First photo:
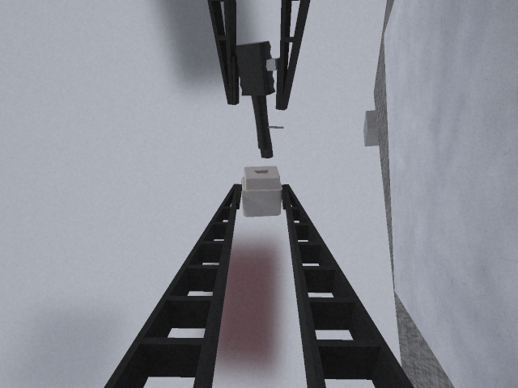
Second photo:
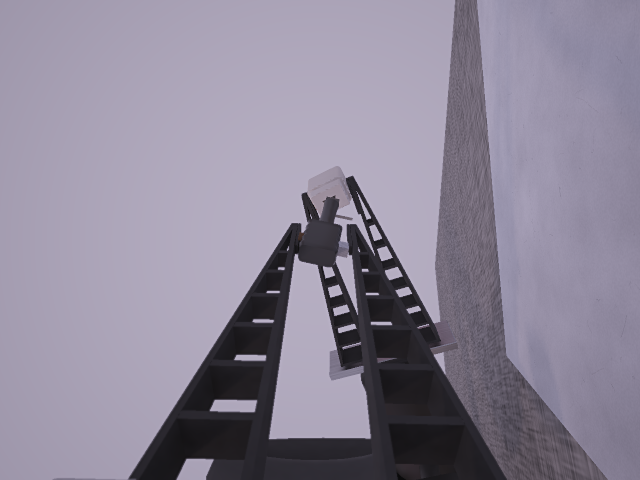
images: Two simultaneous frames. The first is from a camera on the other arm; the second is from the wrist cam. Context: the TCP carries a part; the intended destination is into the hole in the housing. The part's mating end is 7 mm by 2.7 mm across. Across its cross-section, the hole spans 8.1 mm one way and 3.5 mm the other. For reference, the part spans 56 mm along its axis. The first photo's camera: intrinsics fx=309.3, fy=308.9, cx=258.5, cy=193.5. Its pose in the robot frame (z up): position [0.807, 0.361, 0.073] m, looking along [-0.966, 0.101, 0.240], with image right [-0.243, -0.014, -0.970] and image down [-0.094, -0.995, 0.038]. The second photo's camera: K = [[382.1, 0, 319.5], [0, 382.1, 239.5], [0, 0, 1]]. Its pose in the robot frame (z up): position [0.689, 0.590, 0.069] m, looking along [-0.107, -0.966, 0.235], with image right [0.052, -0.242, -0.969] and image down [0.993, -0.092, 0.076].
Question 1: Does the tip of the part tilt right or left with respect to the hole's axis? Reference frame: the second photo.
right
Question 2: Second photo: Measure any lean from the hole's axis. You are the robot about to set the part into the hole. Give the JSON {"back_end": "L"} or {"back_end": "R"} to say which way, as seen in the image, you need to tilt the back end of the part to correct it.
{"back_end": "R"}
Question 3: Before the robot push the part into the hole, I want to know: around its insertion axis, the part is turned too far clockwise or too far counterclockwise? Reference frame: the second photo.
Too far clockwise
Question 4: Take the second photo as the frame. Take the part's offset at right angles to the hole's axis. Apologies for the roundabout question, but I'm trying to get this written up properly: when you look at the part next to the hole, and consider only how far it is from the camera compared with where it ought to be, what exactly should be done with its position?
Move it farther from the camera
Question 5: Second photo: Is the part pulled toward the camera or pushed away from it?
pulled
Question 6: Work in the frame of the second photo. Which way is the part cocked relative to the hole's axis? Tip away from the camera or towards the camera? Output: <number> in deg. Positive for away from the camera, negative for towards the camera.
+1
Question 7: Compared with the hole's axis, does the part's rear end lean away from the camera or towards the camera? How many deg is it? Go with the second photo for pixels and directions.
towards, 1 degree
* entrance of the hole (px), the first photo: [261, 171]
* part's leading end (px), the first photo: [266, 157]
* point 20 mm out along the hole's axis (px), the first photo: [262, 137]
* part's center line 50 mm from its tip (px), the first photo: [253, 56]
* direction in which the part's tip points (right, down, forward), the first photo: [0.13, 0.87, 0.48]
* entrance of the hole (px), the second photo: [330, 200]
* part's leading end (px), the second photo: [332, 200]
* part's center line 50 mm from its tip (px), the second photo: [318, 249]
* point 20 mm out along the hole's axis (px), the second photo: [331, 217]
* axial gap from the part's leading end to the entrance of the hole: 7.2 mm
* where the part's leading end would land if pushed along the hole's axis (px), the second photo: [332, 194]
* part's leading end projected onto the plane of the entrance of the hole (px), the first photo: [266, 169]
